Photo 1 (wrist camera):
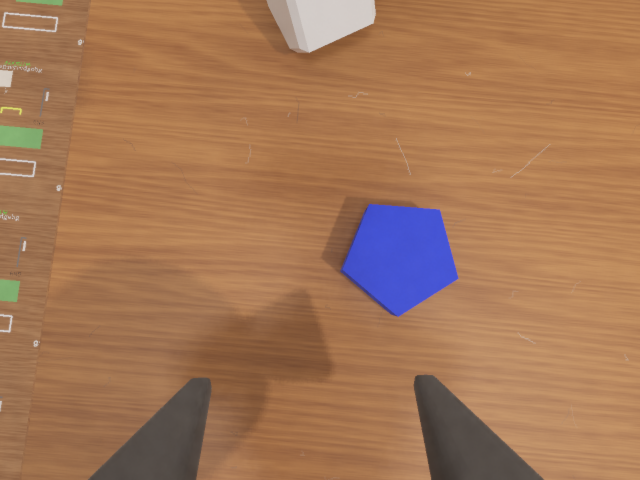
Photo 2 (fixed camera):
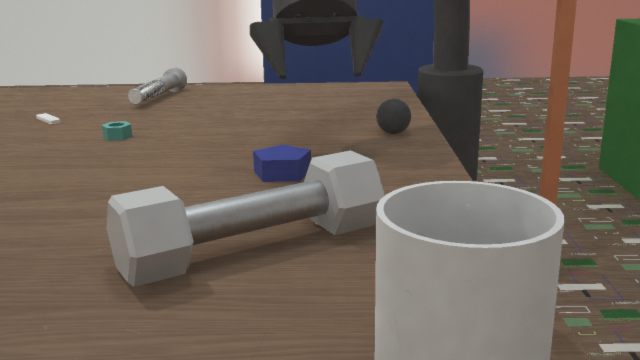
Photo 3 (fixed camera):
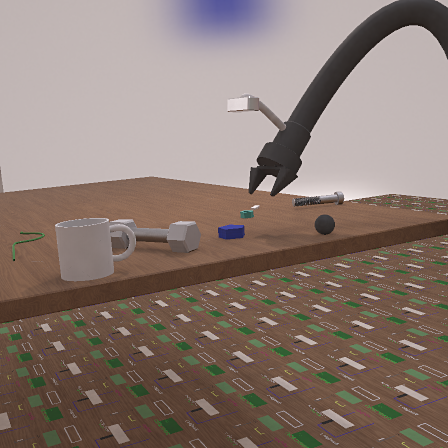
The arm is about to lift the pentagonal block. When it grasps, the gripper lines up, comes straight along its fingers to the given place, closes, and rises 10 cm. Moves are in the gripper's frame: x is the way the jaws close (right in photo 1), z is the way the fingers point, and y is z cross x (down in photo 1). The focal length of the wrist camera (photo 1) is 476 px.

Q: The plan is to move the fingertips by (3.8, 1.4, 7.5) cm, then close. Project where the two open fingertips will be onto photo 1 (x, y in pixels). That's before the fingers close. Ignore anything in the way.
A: (329, 267) and (464, 265)

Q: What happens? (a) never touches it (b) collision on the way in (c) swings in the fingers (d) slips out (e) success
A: e

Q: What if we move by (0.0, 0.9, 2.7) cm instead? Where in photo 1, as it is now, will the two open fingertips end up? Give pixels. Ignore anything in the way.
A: (227, 340) and (397, 338)

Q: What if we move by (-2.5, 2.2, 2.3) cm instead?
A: (160, 373) and (327, 370)
